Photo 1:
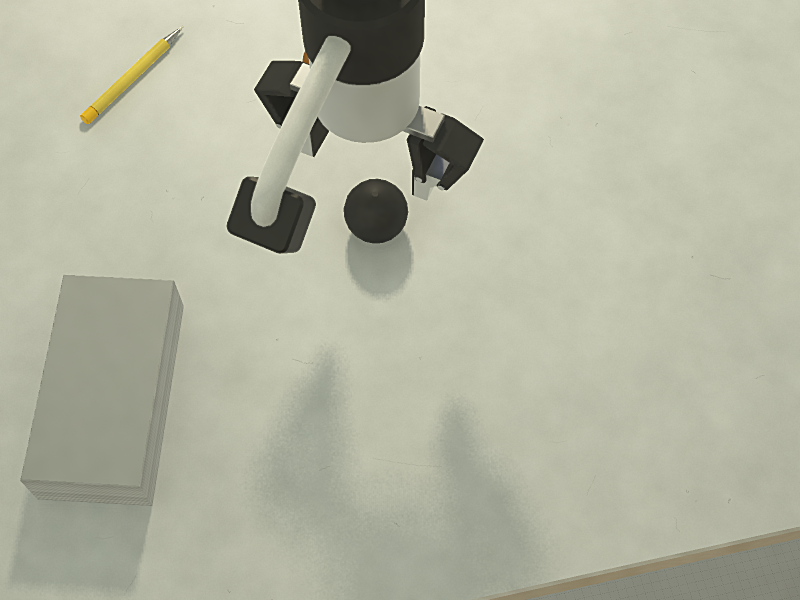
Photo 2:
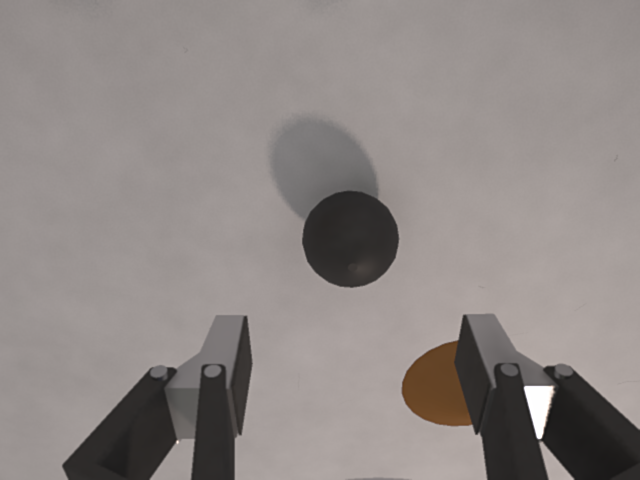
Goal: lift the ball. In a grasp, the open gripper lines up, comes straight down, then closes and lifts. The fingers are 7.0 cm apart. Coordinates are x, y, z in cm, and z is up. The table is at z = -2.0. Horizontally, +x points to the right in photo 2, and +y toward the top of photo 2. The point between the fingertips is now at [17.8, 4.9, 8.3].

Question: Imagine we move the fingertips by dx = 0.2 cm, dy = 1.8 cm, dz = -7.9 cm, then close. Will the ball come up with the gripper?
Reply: No
